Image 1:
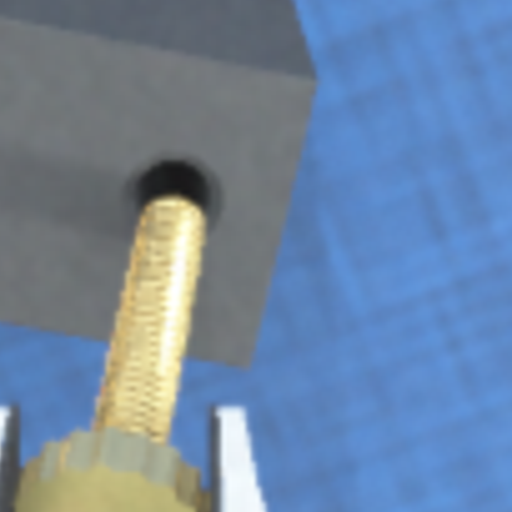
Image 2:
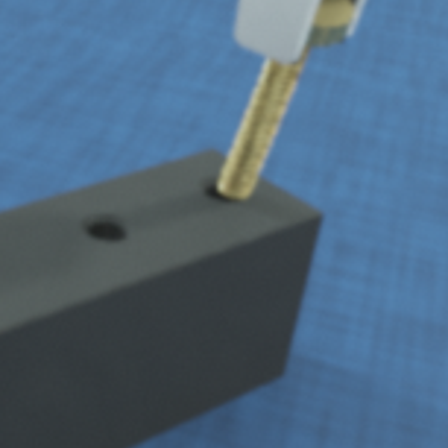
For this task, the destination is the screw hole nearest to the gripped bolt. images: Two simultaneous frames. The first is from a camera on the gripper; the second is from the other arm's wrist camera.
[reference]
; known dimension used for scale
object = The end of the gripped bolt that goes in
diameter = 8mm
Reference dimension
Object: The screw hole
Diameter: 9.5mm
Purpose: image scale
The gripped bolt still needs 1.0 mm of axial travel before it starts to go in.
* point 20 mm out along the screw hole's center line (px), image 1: (171, 261)
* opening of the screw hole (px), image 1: (172, 200)
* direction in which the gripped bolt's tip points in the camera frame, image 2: [-0.18, 0.69, 0.71]
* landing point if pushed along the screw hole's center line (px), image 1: (173, 221)
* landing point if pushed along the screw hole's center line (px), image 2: (233, 192)
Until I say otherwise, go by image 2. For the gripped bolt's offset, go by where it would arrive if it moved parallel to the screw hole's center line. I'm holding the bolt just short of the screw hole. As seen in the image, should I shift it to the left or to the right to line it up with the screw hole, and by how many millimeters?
To the left, 2.4 mm
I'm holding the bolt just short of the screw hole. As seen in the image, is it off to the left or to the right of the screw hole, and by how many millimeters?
To the right, 2.4 mm
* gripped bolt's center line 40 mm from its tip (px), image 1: (128, 441)
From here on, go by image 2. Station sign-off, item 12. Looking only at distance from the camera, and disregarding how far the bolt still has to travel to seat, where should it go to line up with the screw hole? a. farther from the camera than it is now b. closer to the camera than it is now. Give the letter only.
a
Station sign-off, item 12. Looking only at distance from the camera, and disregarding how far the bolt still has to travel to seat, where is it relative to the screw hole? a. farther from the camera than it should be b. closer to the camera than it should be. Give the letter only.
b
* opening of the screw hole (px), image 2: (223, 189)
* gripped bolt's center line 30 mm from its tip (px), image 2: (273, 92)
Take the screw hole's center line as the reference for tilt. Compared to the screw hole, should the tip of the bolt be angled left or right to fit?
Right.
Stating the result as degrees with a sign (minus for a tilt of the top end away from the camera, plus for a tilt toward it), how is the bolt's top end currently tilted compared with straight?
+11.9°
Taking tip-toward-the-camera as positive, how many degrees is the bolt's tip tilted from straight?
-11.9 degrees
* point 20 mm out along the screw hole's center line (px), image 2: (238, 114)
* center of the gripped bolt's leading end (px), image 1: (173, 223)
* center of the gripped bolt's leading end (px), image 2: (233, 189)
